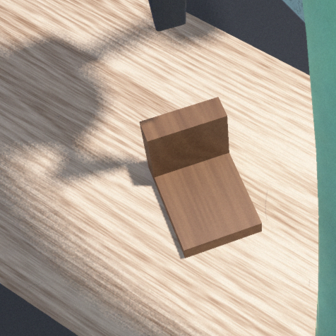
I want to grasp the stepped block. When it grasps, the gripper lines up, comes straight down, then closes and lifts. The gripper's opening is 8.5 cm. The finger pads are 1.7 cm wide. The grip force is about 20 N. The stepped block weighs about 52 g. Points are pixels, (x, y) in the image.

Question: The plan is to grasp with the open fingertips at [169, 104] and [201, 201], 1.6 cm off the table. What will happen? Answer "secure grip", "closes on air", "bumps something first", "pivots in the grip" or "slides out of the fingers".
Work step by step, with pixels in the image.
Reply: Way in: clear.
The fingers overlap it by 3.8 cm from their tips.
Width at the pads: 1.7 cm
Once gripped, the pads press on it head-on.
Weight: about 52 g
Center of mass: [195, 168], 1.6 cm horizontally from the middle of where it's gripped
The pads can hold that.
Answer: secure grip
